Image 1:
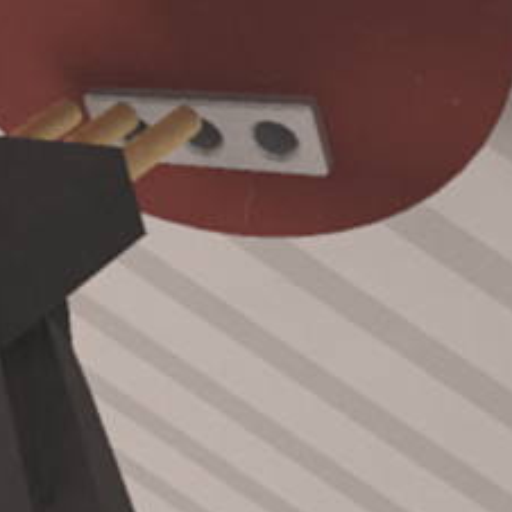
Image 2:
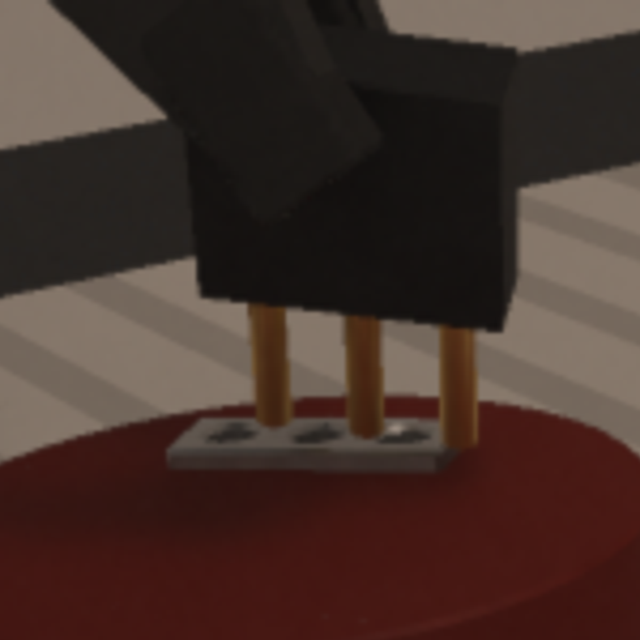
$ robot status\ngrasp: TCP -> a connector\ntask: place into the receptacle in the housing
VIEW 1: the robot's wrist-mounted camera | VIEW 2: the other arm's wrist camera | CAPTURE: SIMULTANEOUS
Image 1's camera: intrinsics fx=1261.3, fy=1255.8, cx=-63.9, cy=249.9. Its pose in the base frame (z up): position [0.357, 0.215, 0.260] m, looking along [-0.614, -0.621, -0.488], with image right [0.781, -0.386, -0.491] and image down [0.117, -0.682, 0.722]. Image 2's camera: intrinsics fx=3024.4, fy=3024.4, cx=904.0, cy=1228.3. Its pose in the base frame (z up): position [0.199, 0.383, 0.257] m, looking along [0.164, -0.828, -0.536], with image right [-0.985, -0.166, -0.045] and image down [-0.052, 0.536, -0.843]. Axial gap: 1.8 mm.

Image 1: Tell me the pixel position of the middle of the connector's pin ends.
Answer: [126, 115]
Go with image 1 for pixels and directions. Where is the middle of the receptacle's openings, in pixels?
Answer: [198, 136]
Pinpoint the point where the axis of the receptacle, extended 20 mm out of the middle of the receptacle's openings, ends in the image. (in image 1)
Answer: [116, 279]
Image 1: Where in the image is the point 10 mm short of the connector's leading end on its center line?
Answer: [62, 160]
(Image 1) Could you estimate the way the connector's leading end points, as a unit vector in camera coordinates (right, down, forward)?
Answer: [0.70, -0.50, 0.50]
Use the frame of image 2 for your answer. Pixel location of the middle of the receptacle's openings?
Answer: [316, 433]
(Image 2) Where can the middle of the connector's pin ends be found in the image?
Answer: [366, 428]
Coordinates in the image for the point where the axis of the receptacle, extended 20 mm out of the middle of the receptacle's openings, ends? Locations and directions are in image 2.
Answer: [281, 201]
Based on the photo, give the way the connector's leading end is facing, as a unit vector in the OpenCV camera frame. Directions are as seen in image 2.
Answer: [-0.10, 0.66, 0.74]
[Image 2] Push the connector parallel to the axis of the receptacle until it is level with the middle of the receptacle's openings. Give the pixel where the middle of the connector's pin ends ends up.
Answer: [369, 449]
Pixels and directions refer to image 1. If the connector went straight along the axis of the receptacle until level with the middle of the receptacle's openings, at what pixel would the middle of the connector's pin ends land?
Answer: [133, 103]
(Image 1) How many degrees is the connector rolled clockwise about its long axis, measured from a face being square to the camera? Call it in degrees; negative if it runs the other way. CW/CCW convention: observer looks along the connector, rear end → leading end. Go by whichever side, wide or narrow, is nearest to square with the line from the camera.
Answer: 29
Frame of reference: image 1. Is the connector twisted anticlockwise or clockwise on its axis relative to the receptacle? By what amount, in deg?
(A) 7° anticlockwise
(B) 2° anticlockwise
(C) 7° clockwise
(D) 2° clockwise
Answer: A
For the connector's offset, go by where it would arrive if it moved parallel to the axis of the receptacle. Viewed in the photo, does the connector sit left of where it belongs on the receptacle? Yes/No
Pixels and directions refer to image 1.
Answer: Yes
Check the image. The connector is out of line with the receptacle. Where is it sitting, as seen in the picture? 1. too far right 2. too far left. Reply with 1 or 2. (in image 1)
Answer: 2
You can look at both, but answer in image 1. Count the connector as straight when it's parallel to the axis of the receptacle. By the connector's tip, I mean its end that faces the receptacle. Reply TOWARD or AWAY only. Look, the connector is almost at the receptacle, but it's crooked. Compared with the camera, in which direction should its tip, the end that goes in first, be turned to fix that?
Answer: TOWARD
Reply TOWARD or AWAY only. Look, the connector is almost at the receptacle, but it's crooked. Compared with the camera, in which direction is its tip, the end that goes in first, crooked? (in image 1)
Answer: AWAY
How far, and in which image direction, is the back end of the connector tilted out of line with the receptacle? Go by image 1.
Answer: 17° to the left
